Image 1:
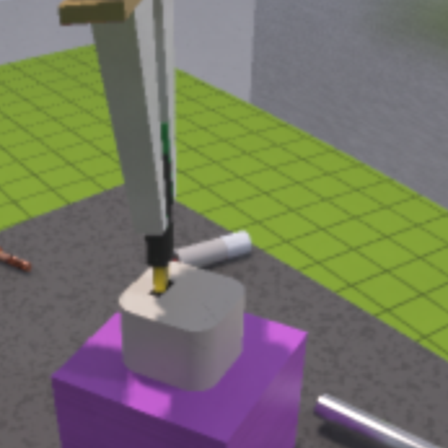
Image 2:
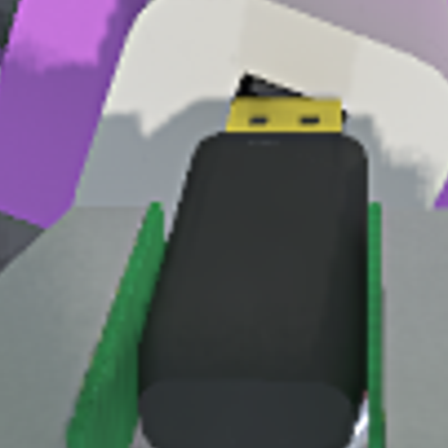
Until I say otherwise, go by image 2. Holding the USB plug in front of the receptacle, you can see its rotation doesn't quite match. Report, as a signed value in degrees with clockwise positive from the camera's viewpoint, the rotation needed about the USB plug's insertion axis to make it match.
+23 degrees

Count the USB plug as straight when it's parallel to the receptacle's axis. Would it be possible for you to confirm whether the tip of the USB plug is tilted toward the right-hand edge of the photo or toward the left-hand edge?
It is tilted toward the left-hand edge.

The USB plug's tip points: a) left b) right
a

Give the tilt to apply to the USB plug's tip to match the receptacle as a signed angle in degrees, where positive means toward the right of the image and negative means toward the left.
+2°

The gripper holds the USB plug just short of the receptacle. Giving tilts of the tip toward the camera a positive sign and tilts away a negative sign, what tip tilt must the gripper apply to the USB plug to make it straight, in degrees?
+2°

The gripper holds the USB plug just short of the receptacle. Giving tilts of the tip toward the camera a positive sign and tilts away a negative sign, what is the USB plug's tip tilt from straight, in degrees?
-2°
